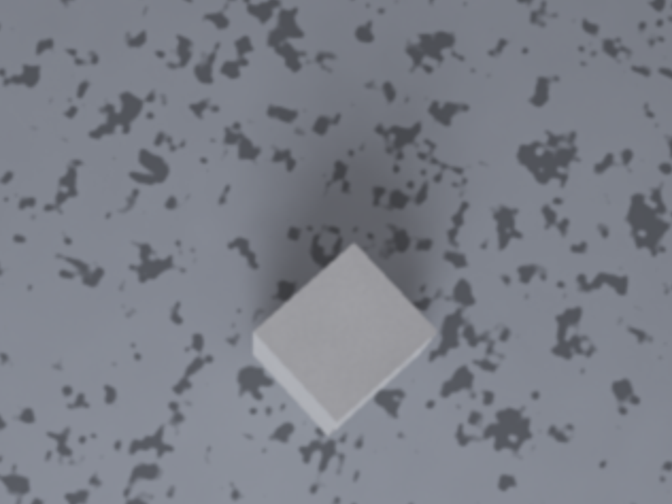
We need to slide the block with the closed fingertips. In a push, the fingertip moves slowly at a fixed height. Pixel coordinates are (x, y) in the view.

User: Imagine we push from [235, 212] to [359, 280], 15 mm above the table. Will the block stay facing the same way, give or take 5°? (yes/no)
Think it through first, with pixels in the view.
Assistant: In the view, it goes mostly right.
The center of mass is at [340, 343]. Projected to the push's height, it's at [343, 337].
The push's line passes above the center of mass.
Pushing right, above the center of mass, turns it clockwise.
Answer: no
